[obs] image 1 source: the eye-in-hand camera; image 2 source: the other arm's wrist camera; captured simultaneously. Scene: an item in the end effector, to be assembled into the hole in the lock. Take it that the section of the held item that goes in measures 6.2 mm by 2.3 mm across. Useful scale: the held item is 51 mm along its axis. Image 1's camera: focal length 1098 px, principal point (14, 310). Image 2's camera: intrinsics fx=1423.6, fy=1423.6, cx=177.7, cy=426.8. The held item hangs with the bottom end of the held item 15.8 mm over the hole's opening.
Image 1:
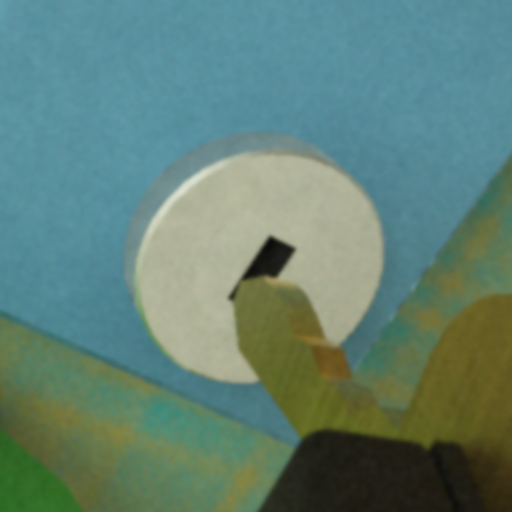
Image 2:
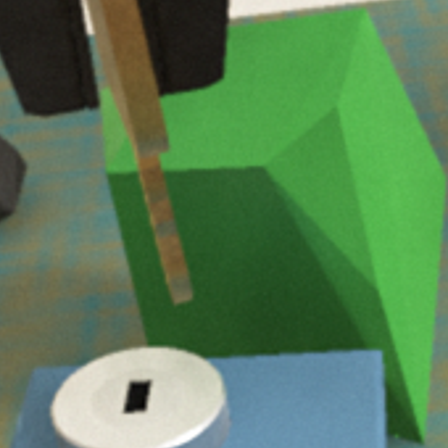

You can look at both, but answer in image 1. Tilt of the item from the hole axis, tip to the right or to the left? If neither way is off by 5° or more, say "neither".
neither
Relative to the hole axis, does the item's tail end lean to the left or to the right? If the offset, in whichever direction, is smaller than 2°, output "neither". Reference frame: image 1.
Right
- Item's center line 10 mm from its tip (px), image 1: (305, 362)
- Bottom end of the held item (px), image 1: (251, 294)
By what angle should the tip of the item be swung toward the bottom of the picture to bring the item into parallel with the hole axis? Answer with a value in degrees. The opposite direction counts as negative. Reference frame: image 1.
2
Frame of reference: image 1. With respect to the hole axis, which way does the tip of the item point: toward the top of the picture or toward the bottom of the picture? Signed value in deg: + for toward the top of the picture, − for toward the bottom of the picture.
2
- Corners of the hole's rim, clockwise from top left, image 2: (129, 381), (152, 380), (146, 412), (122, 413)
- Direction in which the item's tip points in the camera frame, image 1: [-0.16, -0.46, 0.87]
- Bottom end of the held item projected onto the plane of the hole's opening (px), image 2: (198, 402)
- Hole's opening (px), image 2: (137, 396)
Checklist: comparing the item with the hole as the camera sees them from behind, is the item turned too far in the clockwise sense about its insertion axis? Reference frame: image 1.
No
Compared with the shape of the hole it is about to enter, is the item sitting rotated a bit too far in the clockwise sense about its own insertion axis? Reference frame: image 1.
No
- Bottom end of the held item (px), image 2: (182, 297)
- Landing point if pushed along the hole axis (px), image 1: (197, 218)
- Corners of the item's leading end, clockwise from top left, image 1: (240, 281), (269, 284), (261, 307), (232, 303)
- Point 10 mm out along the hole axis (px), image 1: (298, 323)
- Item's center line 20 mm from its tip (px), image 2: (145, 148)
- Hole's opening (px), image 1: (261, 273)
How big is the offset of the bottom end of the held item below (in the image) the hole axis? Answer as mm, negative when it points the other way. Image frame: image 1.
-5
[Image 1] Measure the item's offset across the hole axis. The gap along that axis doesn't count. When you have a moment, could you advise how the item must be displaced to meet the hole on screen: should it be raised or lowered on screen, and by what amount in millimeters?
Lowered, 5 mm
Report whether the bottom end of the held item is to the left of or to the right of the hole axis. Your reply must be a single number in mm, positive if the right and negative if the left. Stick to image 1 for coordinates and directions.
-6
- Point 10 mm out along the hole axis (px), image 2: (125, 332)
